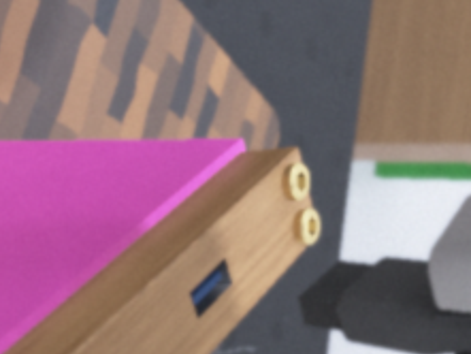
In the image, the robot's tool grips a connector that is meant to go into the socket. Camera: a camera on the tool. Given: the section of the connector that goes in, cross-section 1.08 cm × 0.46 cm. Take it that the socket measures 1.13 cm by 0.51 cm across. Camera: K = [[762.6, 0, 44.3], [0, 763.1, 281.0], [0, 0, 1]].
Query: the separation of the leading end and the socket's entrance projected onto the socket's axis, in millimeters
19.0
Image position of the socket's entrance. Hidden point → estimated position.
(211, 287)
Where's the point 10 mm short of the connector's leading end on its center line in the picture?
(386, 301)
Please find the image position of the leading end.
(321, 291)
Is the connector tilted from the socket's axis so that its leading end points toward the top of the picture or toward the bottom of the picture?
Up
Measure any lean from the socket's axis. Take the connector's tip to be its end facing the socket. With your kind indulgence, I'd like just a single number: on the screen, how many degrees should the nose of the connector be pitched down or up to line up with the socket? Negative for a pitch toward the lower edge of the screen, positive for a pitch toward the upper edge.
-4.6°
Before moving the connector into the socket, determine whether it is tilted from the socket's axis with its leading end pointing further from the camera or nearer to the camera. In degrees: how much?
6.6° further
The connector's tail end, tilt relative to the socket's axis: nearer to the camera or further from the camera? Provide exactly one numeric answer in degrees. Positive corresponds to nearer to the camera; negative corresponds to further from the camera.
6.6
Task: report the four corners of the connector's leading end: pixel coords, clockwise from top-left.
(296, 297), (338, 259), (344, 286), (303, 324)
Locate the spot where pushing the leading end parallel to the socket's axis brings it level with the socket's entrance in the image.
(210, 285)
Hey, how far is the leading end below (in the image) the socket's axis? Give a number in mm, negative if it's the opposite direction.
-0.4
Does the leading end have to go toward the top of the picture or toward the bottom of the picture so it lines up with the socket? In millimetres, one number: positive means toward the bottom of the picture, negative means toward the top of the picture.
0.4
